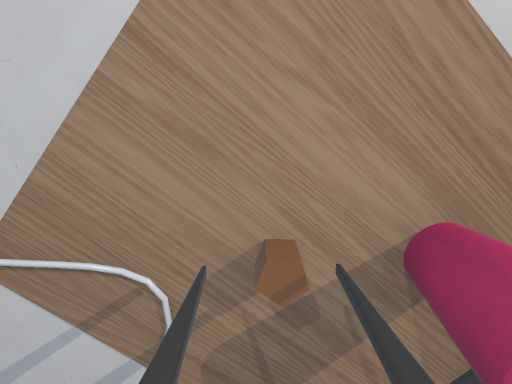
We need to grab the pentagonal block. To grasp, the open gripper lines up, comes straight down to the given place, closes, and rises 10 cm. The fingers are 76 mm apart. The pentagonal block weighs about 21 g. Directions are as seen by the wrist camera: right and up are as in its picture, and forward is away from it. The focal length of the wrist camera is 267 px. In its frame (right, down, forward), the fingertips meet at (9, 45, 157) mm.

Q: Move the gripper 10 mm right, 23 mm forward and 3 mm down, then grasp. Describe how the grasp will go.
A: It's held firmly, and lifts cleanly.

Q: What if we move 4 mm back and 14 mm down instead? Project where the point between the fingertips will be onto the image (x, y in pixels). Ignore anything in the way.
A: (271, 294)

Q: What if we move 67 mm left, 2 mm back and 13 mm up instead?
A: (156, 247)
